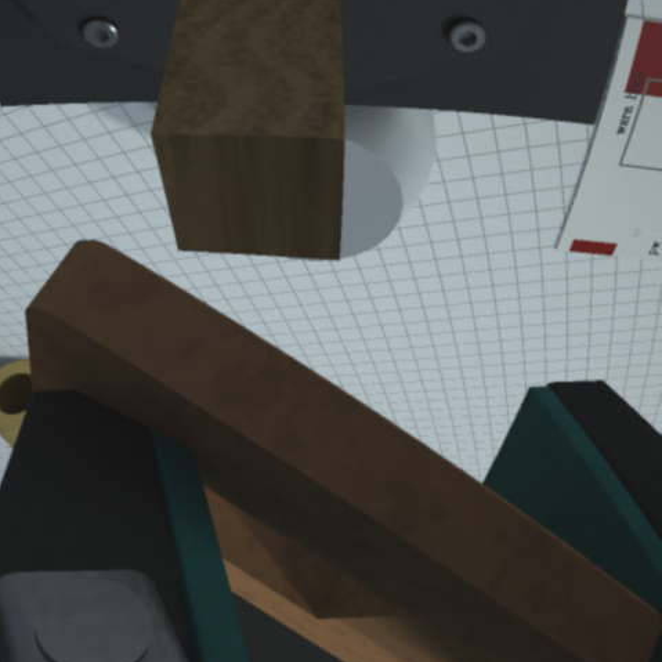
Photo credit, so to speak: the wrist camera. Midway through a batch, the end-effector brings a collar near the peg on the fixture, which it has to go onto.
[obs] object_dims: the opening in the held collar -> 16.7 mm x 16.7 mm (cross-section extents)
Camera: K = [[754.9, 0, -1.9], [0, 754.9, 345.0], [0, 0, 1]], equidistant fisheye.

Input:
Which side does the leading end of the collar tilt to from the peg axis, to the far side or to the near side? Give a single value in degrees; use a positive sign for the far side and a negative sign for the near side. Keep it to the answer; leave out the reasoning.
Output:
-2
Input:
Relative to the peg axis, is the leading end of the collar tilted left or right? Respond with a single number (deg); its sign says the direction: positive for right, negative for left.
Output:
21
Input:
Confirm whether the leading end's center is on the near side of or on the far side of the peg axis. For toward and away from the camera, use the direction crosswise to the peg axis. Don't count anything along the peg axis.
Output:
far side
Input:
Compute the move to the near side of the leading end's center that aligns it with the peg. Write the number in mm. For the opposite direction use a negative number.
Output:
7
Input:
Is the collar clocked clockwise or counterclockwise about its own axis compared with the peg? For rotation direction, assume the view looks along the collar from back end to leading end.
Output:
clockwise
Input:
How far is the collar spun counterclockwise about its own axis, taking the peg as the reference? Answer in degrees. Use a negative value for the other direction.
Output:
-19
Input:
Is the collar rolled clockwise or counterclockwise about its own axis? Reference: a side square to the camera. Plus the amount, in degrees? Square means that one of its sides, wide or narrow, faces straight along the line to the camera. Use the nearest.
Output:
11° clockwise
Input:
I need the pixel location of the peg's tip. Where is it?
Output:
(253, 200)
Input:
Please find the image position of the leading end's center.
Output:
(297, 504)
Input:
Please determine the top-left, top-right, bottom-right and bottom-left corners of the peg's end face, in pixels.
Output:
(150, 134), (344, 138), (339, 260), (178, 250)
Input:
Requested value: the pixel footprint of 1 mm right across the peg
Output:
12.1
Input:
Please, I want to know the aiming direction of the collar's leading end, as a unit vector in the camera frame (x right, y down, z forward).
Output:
[0.58, -0.78, 0.25]
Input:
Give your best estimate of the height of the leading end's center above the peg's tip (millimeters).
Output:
22
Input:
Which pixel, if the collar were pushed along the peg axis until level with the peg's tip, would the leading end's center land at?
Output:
(323, 258)
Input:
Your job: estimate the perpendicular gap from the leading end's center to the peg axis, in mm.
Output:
9
